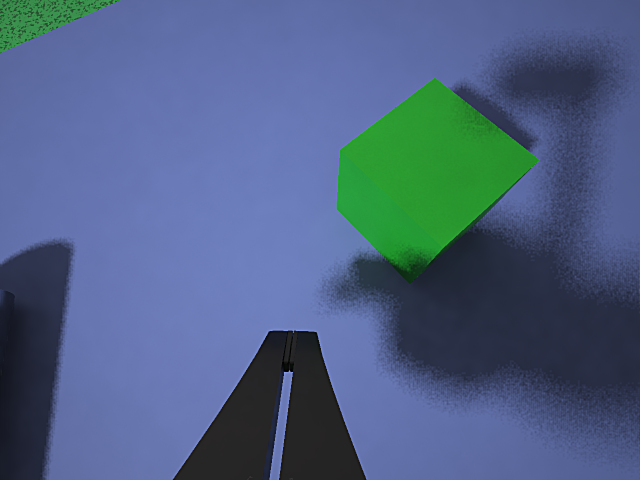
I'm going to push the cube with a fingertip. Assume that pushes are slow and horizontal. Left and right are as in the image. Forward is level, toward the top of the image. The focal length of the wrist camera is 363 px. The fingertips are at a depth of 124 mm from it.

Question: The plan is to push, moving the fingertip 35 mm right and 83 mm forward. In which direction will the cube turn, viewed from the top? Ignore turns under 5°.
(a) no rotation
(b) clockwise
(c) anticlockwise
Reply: b
